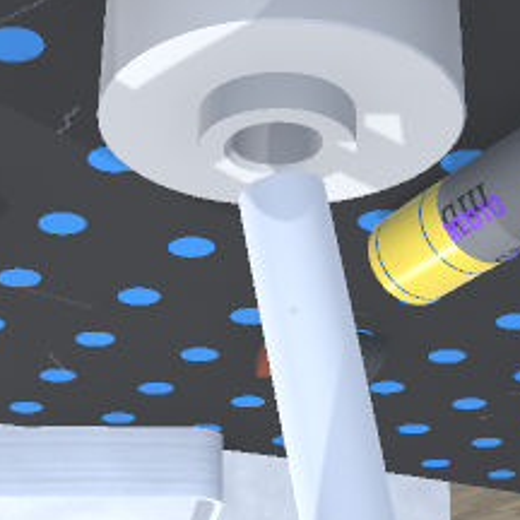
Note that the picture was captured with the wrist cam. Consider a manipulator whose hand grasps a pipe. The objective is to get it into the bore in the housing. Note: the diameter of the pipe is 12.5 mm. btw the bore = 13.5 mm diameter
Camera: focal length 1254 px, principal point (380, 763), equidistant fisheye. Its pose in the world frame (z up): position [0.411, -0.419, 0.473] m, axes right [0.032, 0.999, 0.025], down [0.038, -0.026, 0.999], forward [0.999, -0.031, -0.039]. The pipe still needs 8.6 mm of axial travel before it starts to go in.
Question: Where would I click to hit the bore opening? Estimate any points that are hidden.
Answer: (277, 149)
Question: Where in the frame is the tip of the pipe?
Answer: (281, 193)
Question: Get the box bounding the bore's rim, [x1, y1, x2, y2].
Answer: [231, 126, 323, 170]
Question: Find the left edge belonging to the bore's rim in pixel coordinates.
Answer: (231, 149)
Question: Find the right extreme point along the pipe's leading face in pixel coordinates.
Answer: (324, 186)
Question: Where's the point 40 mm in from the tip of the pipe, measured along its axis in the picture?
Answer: (333, 450)
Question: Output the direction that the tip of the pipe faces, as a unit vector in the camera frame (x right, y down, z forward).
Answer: [-0.19, -0.98, 0.04]
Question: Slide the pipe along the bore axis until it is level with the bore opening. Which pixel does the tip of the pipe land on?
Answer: (281, 142)
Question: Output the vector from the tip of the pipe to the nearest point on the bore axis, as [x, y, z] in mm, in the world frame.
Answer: [1.7, -0.9, 0.0]
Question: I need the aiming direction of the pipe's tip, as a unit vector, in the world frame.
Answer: [-0.01, -0.17, -0.99]
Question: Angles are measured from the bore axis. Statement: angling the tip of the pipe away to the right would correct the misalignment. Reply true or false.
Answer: true
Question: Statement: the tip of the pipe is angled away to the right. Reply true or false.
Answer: false
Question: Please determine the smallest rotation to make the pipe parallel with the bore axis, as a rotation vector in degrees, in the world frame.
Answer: [10, 0, 0]
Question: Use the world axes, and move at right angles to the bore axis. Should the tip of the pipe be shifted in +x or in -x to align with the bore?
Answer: +x
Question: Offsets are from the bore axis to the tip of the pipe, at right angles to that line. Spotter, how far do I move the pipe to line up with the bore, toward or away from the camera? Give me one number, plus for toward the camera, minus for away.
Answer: -1.8 mm
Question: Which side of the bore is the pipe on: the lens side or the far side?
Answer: the lens side
